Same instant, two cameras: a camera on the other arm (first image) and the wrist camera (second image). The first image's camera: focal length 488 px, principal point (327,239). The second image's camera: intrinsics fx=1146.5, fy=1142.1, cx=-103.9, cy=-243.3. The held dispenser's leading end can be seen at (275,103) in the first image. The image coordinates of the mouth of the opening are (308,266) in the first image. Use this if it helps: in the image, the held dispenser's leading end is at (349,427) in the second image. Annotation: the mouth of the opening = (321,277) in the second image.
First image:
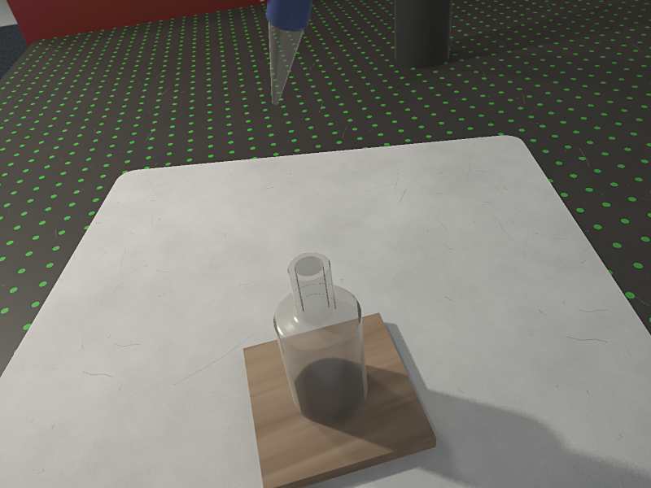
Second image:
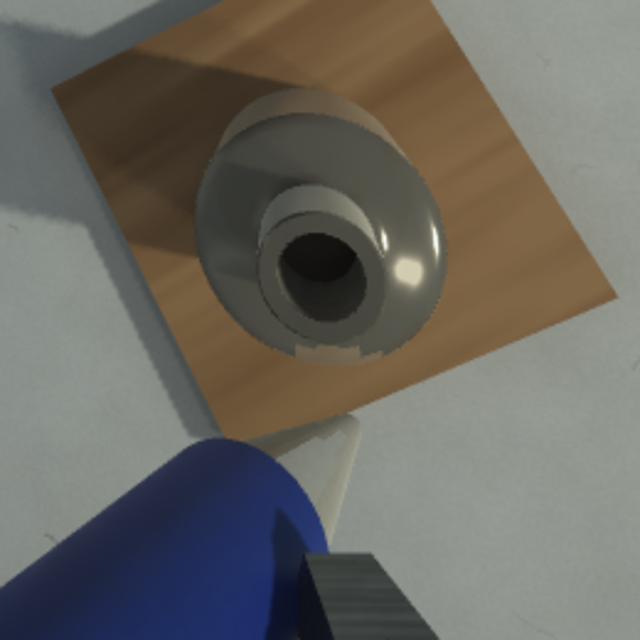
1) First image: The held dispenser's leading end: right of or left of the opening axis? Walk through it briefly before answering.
Tip at (275,103), opening at (308,266)
Gap along the axis ≈ 66.2 mm
Pushed straight in, it lands at (305,271)
Its miss has a component of 4.5 px left
Scale that way ≈ 2.7 px/mm
Offset = 4.5 / 2.7 = 1.7 mm
=> Left
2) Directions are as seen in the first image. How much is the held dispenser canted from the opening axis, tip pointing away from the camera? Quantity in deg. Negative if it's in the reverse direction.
7
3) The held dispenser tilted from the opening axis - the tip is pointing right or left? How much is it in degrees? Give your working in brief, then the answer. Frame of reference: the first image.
Tip at (275,103)
20 mm back along its center line: (285,32)
If it were straight, that would be at (262,29)
The difference has a component of 22.3 px right
At about 3.92 px/mm, that's 22.3 / 3.92 = 5.7 mm
Its rear end leans asin(5.7 / 20) = 17° that way, so its tip points left
=> 17° left
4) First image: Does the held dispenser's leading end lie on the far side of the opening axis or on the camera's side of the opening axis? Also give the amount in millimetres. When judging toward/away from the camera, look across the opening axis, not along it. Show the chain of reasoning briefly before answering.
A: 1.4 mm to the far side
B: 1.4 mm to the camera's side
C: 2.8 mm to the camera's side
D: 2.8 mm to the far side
Tip at (275,103), opening at (308,266)
Gap along the axis ≈ 66.2 mm
Pushed straight in, it lands at (305,271)
Its miss has a component of 5.1 px towards the camera
Scale that way ≈ 1.83 px/mm
Offset = 5.1 / 1.83 = 2.8 mm
=> C
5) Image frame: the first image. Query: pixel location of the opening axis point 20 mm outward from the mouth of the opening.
(301,224)
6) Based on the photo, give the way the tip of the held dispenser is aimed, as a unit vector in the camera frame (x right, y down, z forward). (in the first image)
[-0.20, 0.70, 0.68]
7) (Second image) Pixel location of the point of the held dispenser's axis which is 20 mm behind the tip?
(259,517)
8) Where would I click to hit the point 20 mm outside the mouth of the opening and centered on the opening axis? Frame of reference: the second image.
(326,316)
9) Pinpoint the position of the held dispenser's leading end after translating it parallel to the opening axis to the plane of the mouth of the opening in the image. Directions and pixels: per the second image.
(324,251)
